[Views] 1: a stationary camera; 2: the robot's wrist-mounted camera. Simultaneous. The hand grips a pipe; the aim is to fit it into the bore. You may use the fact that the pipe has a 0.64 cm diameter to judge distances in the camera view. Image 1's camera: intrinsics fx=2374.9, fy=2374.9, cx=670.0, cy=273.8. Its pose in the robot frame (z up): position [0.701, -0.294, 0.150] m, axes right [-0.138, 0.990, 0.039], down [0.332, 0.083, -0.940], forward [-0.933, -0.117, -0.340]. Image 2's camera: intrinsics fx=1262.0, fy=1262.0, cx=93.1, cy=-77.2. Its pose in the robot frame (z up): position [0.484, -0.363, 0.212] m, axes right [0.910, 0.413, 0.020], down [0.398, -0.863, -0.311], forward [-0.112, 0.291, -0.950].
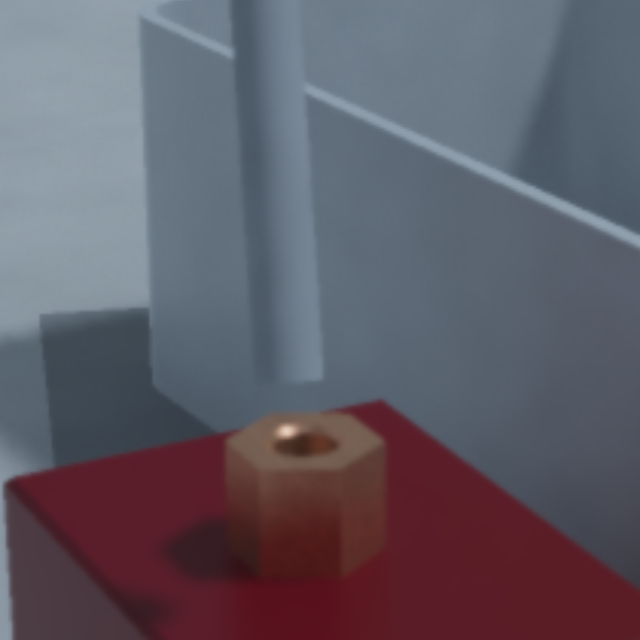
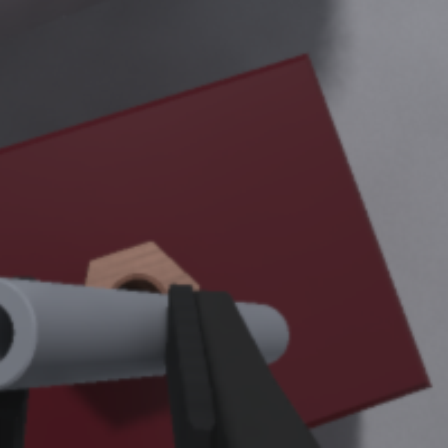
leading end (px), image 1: (289, 381)
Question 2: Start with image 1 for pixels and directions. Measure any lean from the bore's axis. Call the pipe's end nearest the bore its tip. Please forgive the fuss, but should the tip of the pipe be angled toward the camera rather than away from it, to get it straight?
No
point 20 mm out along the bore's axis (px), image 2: (148, 302)
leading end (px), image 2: (260, 334)
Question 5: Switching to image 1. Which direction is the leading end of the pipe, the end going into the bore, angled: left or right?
right
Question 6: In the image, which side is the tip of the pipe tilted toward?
Right
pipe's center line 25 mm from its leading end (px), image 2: (203, 334)
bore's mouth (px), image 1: (305, 440)
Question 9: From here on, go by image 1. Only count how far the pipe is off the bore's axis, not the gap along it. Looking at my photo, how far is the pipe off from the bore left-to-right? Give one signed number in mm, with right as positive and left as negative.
-1 mm
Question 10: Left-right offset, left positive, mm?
1 mm
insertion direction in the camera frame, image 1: [-0.04, 0.94, 0.34]
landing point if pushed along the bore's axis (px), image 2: (245, 334)
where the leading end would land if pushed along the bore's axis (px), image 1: (291, 498)
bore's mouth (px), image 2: (138, 306)
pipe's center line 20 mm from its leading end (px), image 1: (275, 166)
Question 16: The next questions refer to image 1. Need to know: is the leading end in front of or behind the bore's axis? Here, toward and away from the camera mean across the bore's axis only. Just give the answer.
in front
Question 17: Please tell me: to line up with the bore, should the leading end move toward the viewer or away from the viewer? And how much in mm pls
13 mm away
